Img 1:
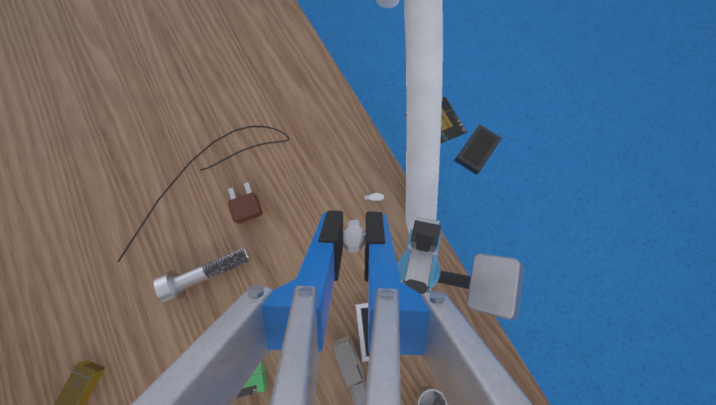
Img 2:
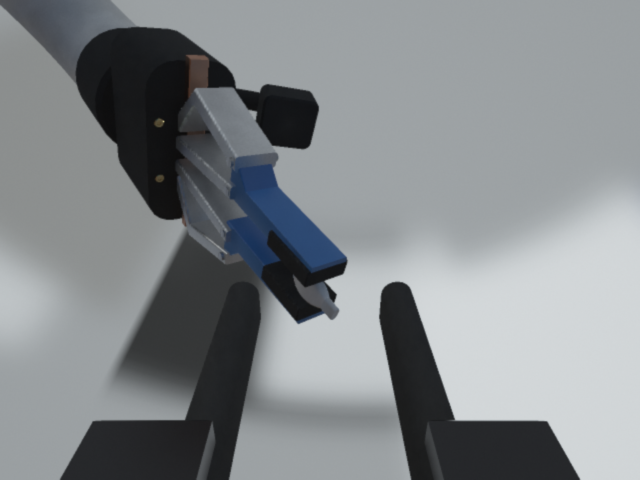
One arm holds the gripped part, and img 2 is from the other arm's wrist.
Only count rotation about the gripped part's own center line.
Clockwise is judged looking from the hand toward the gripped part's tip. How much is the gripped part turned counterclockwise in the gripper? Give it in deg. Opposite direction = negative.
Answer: 11.1

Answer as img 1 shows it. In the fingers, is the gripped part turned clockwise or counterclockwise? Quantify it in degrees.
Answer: 11.1° counterclockwise
